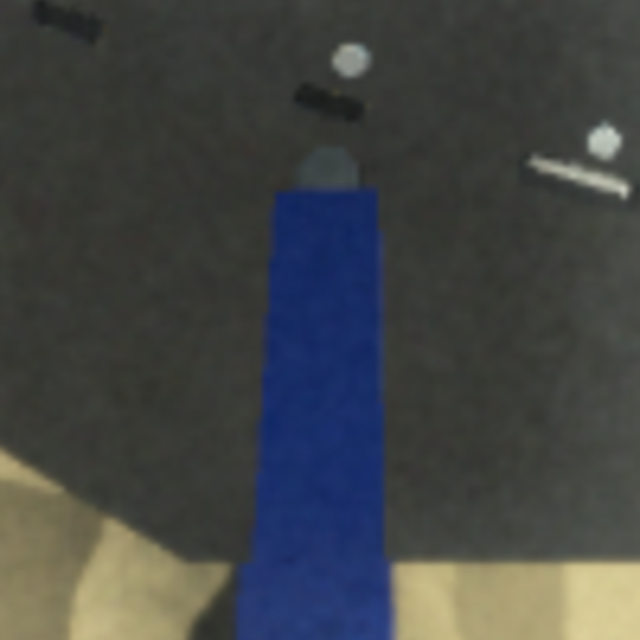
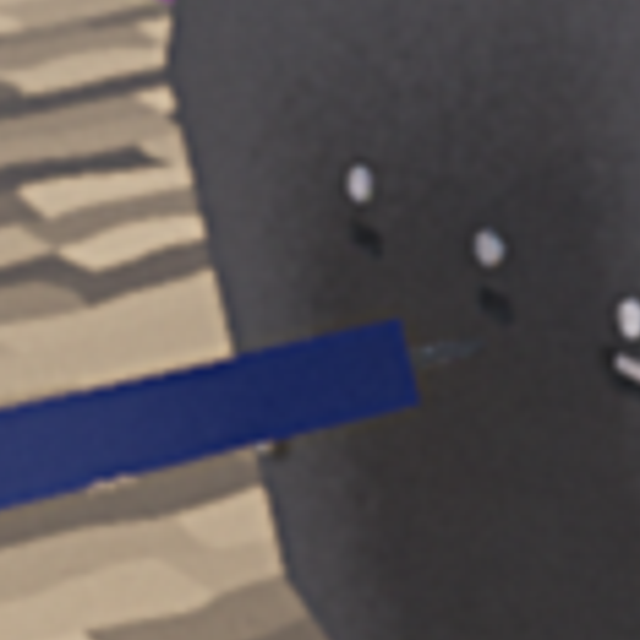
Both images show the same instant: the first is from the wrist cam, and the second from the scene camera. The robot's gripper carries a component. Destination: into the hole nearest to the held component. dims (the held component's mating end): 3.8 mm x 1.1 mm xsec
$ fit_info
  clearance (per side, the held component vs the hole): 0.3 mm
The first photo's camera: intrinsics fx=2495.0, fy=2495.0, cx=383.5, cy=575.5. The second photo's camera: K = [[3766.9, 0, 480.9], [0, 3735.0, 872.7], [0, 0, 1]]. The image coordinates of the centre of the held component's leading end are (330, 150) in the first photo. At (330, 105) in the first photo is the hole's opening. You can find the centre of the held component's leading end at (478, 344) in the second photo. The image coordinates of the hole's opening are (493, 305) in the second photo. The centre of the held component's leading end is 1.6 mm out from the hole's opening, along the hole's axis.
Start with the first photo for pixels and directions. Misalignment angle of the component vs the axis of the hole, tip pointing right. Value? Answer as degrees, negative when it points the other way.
-2.4

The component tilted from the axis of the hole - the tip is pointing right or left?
left

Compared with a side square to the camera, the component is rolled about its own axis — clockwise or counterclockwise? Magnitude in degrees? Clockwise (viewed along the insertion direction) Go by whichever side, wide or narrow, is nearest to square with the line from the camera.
Hard to tell from this view: somewhere between 13.0° clockwise and 17.0° counterclockwise. I'd look again from closer, or from another side.

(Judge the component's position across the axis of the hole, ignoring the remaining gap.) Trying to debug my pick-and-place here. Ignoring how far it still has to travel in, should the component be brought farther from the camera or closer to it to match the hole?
Closer

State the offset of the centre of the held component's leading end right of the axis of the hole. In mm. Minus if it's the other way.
+0.2

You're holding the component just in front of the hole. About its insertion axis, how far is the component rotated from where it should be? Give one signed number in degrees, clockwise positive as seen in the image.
-22.5°

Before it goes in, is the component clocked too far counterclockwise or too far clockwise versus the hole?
counterclockwise
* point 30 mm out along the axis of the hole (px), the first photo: (298, 458)
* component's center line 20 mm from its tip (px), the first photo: (324, 381)
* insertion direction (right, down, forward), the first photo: [0.04, -0.75, 0.66]
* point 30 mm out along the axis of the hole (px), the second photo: (58, 400)
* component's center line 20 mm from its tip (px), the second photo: (200, 411)
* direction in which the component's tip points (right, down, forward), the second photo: [0.84, -0.27, 0.48]
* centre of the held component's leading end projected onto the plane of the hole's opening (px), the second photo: (500, 340)
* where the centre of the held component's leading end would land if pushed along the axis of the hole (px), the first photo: (331, 134)
